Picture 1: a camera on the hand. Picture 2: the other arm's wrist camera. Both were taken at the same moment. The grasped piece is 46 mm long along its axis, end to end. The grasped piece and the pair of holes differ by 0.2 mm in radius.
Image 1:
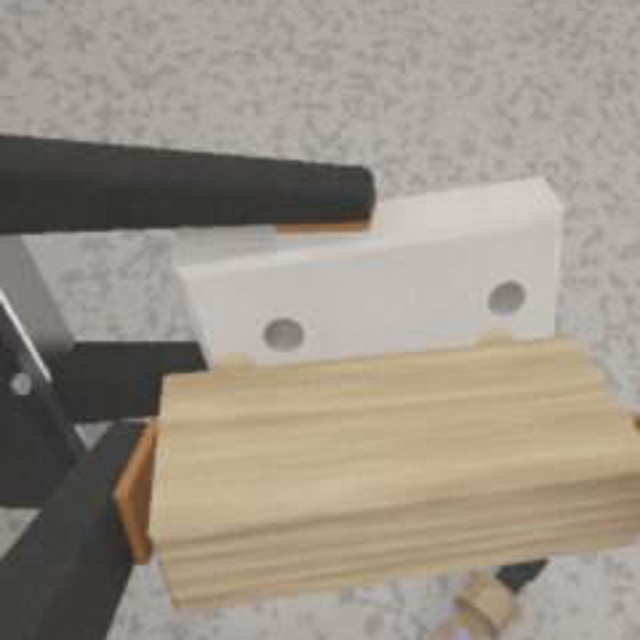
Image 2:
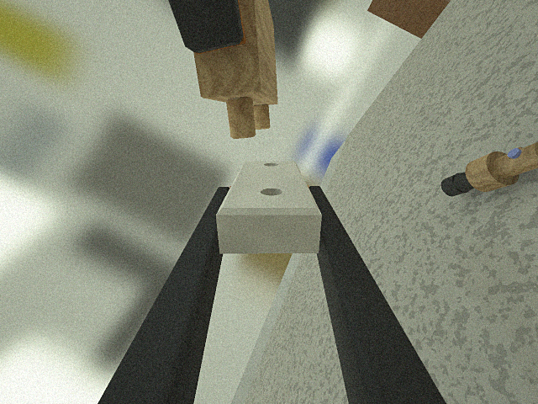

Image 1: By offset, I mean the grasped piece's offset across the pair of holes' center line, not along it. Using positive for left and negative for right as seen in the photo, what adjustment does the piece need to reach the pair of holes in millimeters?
-7.2 mm

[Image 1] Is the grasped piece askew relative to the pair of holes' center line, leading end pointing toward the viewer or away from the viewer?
Away

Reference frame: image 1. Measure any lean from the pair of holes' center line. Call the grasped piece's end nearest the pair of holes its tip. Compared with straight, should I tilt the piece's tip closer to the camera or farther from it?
Closer to the camera.

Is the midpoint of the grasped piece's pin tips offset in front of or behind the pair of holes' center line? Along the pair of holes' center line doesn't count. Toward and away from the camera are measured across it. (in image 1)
In front

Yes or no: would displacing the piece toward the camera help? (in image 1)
No

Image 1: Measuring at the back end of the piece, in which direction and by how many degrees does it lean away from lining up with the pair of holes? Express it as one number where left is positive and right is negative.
-2°

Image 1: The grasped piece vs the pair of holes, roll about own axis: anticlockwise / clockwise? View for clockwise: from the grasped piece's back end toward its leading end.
Clockwise

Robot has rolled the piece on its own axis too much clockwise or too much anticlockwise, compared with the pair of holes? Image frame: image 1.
clockwise
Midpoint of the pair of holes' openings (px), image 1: [396, 317]
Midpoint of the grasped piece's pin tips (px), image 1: [369, 357]
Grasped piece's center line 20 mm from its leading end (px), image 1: [387, 423]
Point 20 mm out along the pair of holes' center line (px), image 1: [413, 376]
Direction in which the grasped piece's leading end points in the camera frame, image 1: [-0.21, -0.66, 0.72]
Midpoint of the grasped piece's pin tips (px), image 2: [255, 132]
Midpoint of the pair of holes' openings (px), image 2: [271, 175]
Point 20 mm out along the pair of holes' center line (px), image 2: [271, 131]
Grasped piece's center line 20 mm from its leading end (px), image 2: [250, 77]
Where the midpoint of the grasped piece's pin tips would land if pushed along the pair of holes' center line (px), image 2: [256, 180]
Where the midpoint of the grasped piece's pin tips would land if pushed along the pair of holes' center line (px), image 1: [355, 296]
